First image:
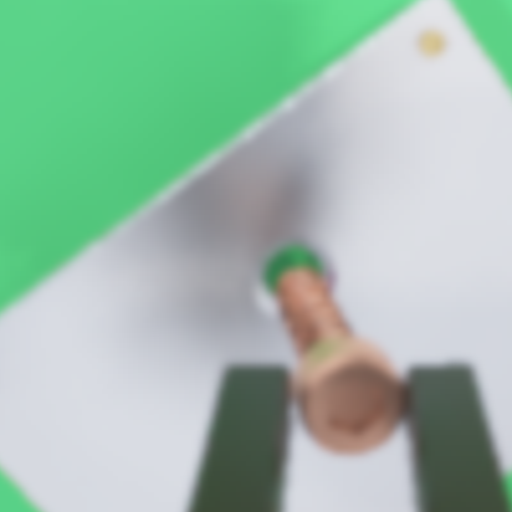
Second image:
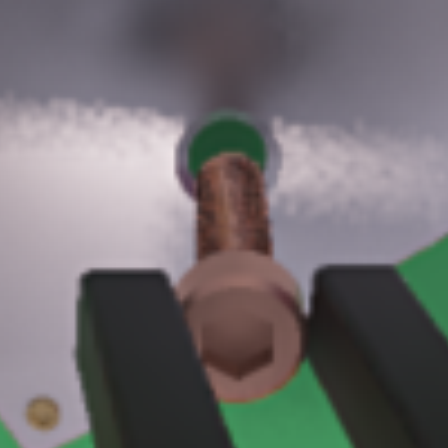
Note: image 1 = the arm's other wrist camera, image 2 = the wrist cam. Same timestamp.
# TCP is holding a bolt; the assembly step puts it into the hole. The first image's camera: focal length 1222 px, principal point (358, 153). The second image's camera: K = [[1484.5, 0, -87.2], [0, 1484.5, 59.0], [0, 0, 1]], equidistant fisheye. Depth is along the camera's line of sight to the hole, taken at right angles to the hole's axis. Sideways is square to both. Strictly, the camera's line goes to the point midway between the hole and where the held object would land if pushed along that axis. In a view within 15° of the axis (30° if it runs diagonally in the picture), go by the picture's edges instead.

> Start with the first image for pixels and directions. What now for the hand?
It's lined up and straight, so slide it straight in.
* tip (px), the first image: (301, 294)
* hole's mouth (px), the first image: (295, 279)
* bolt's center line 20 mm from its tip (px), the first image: (325, 344)
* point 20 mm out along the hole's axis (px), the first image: (317, 325)
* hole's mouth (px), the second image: (227, 162)
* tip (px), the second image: (230, 185)
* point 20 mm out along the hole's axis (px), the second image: (231, 226)
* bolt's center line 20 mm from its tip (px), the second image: (234, 255)
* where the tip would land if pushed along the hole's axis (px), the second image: (229, 163)
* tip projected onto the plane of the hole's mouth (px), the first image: (294, 278)
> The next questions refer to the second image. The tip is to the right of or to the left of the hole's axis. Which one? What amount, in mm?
0.2 mm right
